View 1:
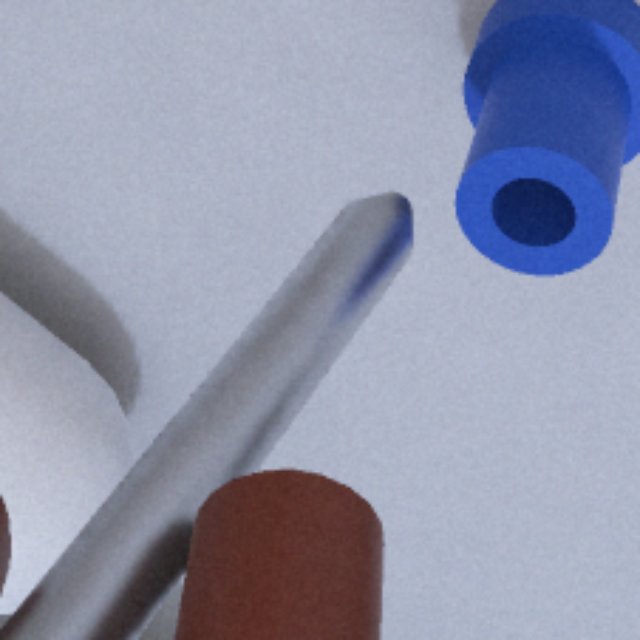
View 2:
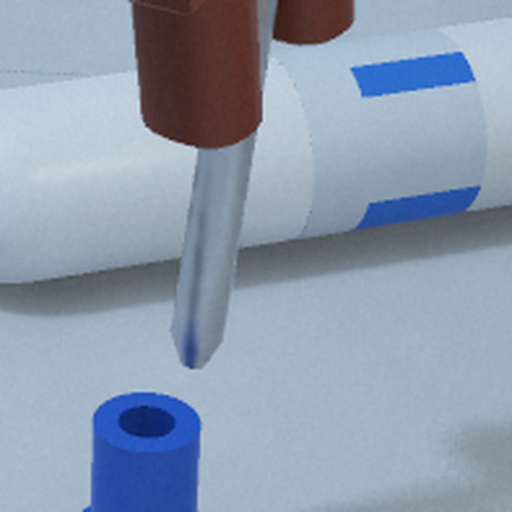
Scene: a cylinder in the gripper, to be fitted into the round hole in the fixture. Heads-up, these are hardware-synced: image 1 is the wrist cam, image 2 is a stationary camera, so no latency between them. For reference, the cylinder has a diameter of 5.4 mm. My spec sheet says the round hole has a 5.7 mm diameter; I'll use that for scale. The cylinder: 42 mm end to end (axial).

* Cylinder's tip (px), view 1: (396, 207)
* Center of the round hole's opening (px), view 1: (533, 212)
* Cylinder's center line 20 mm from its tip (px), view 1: (244, 405)
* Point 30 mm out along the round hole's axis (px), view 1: (447, 583)
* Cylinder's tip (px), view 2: (192, 364)
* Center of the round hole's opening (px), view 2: (146, 421)
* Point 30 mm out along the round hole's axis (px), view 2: (156, 150)
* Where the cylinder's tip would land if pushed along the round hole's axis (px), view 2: (191, 381)
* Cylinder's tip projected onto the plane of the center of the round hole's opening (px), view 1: (402, 189)

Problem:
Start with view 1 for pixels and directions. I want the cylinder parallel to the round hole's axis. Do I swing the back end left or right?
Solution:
Right

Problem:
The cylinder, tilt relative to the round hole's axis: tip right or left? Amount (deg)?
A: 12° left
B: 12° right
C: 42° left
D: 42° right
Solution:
B

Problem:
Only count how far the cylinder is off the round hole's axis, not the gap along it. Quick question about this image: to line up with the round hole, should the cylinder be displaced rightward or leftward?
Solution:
It should be displaced rightward.

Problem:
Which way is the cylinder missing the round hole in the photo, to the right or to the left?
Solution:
It's missing it to the left.

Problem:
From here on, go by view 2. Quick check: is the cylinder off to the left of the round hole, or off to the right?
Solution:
It's off to the right.

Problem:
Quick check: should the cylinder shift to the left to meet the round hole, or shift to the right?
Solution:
It should shift to the left.
